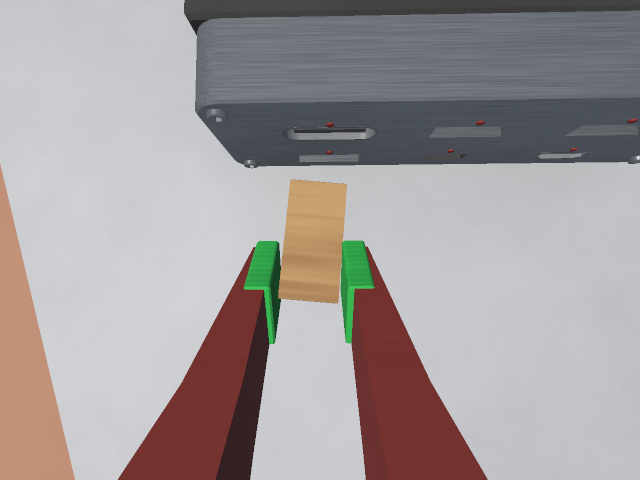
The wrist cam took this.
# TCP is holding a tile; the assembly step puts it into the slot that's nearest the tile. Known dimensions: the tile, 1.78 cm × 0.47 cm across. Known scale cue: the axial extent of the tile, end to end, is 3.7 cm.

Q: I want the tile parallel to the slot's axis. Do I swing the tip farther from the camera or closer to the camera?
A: Closer

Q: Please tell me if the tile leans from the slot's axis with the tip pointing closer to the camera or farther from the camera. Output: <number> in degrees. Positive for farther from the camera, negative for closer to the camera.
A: 6

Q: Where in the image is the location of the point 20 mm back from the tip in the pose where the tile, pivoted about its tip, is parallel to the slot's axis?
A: [319, 246]

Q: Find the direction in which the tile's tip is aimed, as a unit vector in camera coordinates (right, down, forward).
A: [0.08, -0.98, 0.18]

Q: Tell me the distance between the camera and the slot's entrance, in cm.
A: 12.0 cm

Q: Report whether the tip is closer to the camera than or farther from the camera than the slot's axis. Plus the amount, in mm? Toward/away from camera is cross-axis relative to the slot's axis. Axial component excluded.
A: 3.8 mm closer

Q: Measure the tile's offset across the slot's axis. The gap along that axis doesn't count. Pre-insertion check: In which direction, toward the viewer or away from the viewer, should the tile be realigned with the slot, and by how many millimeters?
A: Away from the viewer, 3.8 mm

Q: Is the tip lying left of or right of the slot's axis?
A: Left

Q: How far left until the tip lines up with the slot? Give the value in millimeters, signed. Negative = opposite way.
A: -3.4

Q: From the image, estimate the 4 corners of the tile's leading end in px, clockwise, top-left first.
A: [290, 179], [347, 183], [346, 188], [291, 184]

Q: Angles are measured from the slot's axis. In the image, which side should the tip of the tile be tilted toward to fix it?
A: Left

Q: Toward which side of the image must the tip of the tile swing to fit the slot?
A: Left

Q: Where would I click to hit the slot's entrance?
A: [329, 158]
